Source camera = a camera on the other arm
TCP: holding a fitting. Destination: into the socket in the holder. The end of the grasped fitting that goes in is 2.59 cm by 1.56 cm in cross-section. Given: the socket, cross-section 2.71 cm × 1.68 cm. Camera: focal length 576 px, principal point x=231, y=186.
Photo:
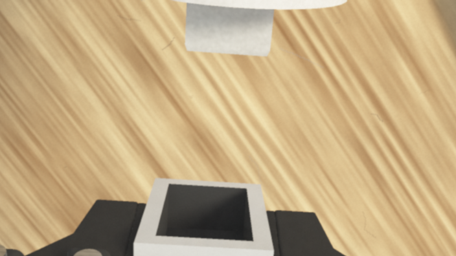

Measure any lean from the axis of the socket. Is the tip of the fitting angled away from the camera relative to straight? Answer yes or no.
yes

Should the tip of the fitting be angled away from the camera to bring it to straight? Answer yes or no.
no

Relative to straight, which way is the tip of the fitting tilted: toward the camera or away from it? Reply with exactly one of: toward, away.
away

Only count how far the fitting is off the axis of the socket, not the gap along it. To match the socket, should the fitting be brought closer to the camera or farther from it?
Closer

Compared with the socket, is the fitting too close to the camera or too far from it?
Too far

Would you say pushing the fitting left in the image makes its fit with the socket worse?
No

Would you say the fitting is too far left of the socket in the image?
No
